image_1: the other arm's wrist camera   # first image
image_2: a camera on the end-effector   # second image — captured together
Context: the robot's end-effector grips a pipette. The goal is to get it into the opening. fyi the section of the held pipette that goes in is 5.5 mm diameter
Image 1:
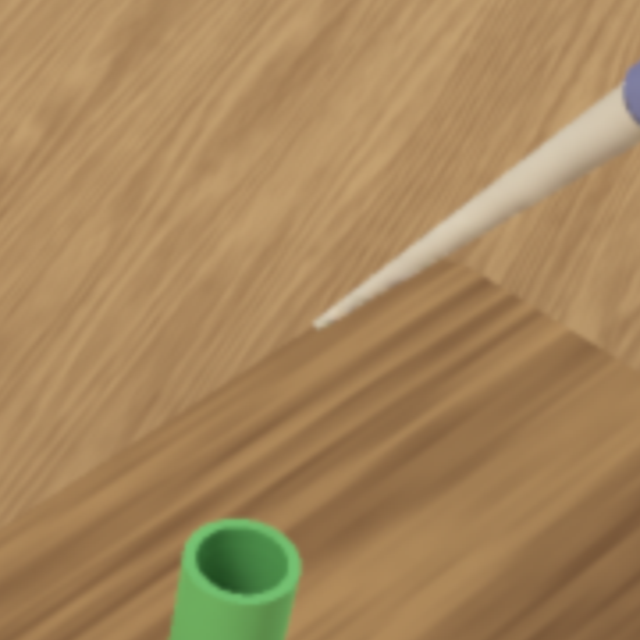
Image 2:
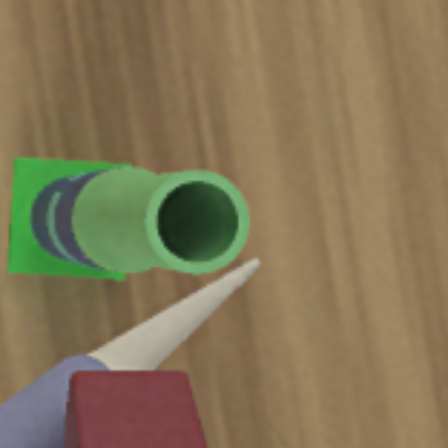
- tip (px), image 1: (317, 325)
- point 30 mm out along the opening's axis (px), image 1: (279, 368)
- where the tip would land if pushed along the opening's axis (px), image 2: (197, 256)
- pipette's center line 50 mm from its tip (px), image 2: (74, 400)
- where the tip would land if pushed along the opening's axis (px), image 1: (272, 545)
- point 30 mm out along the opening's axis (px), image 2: (247, 223)
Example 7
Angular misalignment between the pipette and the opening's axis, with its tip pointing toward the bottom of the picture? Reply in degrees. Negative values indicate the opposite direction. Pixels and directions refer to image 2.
-13
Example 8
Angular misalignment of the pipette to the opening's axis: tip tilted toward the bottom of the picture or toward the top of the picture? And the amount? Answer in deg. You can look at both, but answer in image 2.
up, 13°
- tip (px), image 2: (255, 263)
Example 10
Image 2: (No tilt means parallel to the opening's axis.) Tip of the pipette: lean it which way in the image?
Left
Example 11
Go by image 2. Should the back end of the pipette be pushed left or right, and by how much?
Right, 31°
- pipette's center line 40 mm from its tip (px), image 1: (592, 140)
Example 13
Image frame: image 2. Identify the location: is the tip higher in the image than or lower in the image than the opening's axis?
lower
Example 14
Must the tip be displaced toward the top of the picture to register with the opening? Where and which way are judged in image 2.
yes
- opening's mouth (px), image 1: (242, 560)
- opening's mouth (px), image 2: (197, 221)
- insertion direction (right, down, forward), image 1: [-0.04, 0.65, 0.76]
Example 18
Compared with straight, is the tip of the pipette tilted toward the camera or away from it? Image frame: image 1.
The tip is tilted 13° away from the camera.
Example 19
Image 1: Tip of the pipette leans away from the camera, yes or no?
Yes
